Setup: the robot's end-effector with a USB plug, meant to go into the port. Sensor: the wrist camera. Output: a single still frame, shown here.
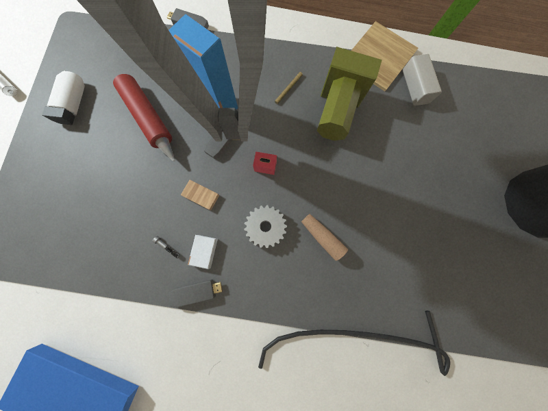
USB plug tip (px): (236, 138)
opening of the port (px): (265, 160)
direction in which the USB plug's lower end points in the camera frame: [-0.02, 0.13, 0.99]
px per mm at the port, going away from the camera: 1.1
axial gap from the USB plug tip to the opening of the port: 0.000 m
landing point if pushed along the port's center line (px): (236, 139)
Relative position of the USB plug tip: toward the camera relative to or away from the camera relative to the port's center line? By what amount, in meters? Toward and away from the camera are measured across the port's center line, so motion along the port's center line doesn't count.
0.025 m away
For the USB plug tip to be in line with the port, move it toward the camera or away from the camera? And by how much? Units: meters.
0.025 m toward
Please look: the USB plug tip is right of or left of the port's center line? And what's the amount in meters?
0.020 m left
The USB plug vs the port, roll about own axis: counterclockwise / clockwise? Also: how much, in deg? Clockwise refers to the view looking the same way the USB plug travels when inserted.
10 degrees counterclockwise
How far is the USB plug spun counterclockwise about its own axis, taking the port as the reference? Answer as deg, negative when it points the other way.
10
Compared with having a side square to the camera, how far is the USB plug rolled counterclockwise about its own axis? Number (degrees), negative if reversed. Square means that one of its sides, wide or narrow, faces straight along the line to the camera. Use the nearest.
-19
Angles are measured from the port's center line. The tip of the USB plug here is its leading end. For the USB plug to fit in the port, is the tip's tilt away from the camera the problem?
Yes
